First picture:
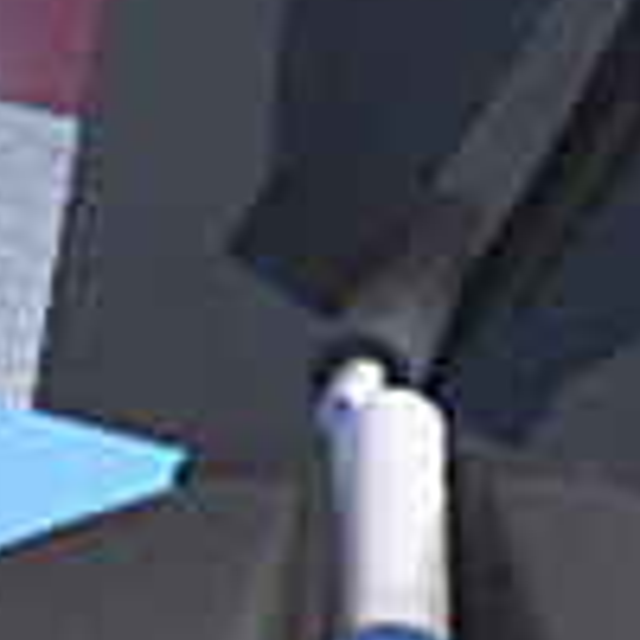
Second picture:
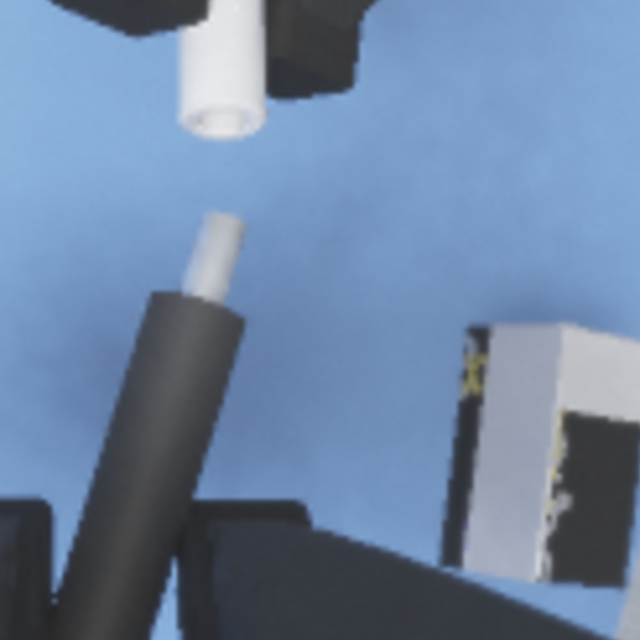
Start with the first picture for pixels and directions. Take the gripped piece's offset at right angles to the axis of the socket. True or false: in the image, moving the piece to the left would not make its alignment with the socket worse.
False
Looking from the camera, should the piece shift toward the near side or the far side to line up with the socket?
Near side
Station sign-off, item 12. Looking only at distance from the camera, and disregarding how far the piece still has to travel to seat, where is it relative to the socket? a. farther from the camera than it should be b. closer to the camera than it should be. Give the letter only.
a
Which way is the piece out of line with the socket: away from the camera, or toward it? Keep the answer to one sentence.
It is out of line away from the camera.
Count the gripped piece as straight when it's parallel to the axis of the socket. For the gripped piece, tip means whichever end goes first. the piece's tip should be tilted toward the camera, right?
no
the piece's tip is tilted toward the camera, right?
yes
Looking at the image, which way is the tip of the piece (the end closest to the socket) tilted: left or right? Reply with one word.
left
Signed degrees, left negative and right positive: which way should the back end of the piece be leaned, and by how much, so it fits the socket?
-10°
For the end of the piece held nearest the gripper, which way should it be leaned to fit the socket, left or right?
left
